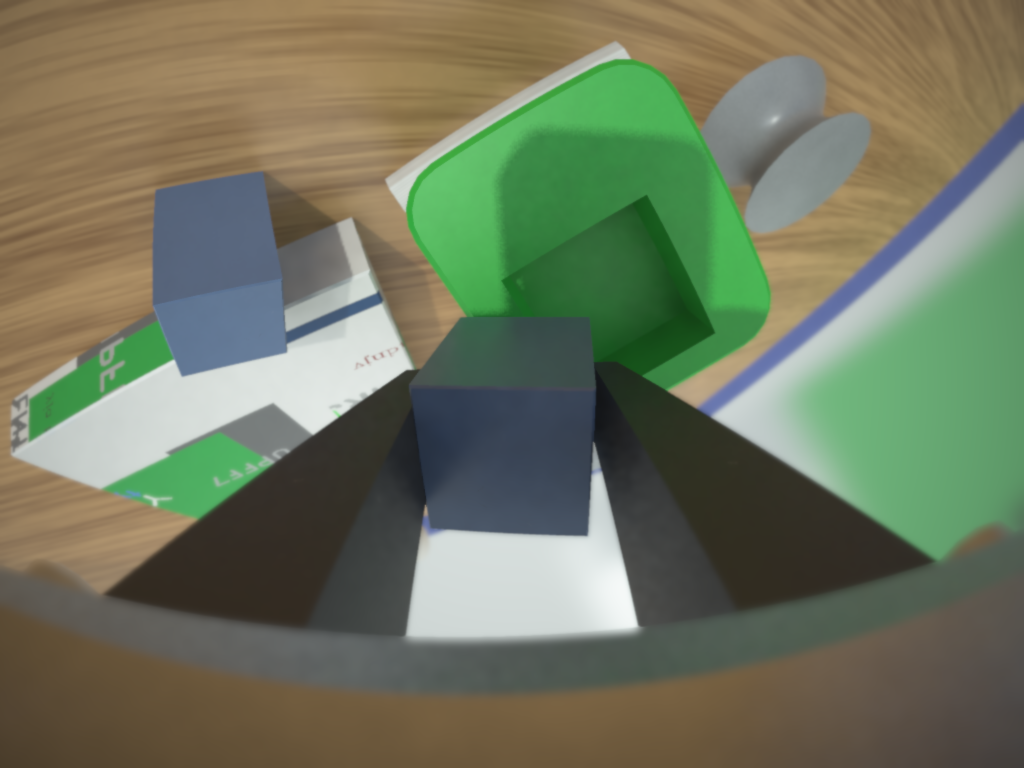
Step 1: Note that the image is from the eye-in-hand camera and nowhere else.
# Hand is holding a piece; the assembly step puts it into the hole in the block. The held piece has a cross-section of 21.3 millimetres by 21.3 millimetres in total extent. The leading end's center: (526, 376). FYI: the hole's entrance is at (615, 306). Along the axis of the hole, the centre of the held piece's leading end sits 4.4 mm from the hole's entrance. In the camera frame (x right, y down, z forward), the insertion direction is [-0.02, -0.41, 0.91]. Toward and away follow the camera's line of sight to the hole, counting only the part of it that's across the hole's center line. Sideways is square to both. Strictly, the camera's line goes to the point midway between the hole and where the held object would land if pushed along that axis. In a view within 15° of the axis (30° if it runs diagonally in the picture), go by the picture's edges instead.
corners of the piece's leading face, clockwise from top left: (460, 316), (589, 316), (586, 432), (469, 429)
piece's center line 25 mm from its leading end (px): (507, 452)
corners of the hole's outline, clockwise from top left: (501, 280), (646, 194), (715, 333), (583, 409)
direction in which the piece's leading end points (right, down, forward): [0.12, -0.40, 0.91]
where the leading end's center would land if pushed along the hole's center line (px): (524, 366)

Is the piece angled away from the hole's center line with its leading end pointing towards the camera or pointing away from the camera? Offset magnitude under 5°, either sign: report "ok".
ok

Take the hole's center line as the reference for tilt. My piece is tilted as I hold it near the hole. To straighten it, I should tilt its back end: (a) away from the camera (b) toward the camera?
a

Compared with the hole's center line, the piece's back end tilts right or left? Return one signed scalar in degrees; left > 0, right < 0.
7

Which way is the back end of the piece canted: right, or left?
It's canted left.

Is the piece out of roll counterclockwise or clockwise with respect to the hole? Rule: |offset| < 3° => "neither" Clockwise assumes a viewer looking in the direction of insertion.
clockwise

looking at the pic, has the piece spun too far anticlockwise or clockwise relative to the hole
clockwise

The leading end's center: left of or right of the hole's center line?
left

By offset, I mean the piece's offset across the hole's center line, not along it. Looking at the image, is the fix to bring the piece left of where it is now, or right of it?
The fix is to bring it right.

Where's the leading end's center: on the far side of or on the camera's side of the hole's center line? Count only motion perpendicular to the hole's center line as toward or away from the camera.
far side

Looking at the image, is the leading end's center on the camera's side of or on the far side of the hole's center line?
far side
